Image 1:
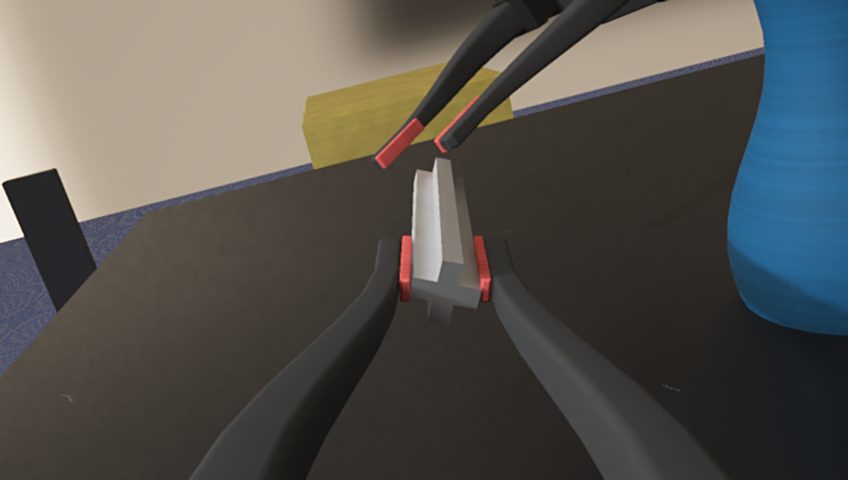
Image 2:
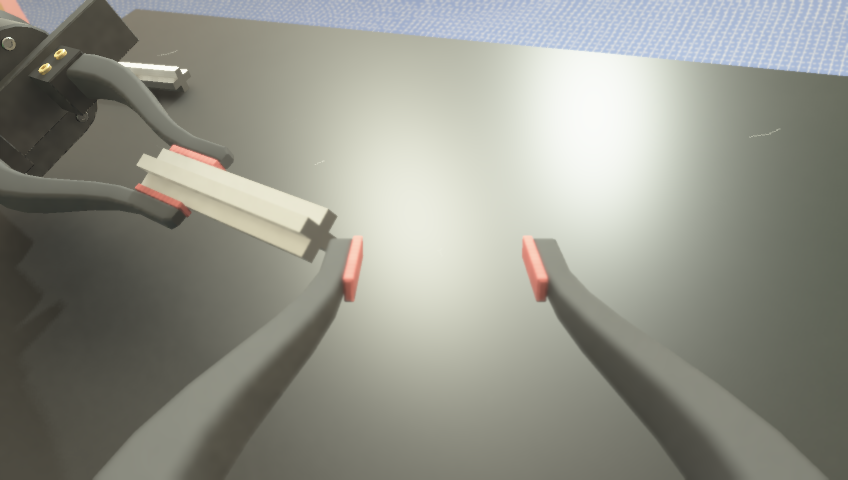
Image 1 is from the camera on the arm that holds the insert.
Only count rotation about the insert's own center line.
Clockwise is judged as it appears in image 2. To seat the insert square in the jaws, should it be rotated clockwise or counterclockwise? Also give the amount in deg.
Clockwise, 12 deg

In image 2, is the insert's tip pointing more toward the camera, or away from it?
Toward
